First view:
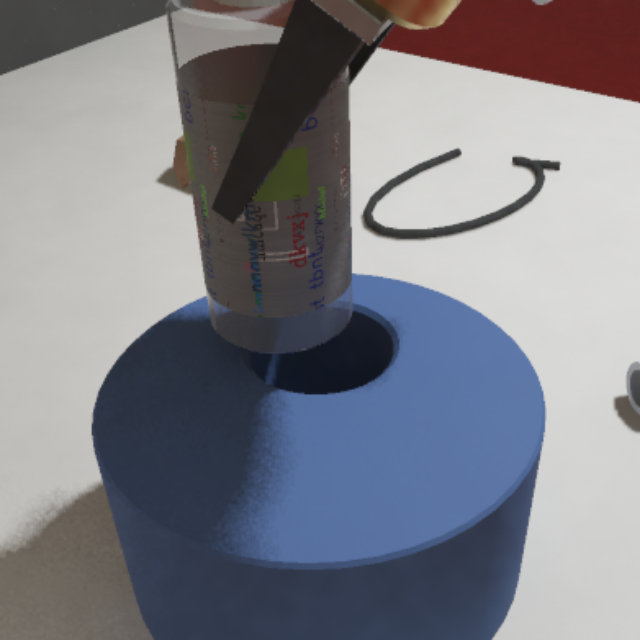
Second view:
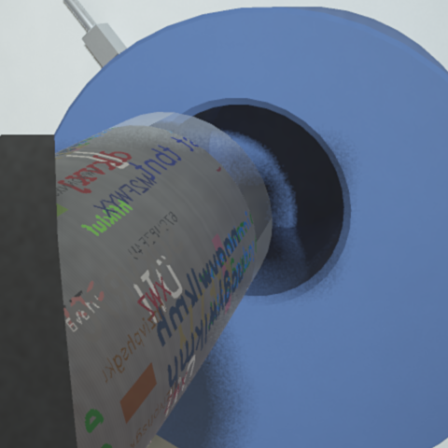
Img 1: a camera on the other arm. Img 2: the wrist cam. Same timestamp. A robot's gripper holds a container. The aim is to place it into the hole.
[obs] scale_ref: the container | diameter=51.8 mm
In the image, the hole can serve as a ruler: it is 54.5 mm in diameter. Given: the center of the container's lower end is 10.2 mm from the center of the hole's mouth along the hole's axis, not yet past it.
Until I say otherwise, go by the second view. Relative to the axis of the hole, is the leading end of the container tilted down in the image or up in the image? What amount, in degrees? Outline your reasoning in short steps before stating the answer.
Leading end at (174, 210)
30 mm back along its center line: (117, 262)
If it were straight, that would be at (117, 262)
The difference has a component of 0.0 px up in the image
At about 4.14 px/mm, that's 0.0 / 4.14 = 0.0 mm
Its back end leans asin(0.0 / 30) = 0° that way
Final answer: 0°
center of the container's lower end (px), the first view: (281, 314)
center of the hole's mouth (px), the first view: (320, 343)
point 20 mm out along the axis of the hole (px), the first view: (318, 298)
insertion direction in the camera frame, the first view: [0.01, 0.77, 0.64]
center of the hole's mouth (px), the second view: (240, 208)
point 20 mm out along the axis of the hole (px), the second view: (215, 239)
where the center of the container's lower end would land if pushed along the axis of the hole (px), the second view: (189, 197)
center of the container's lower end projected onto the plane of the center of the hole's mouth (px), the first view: (283, 336)
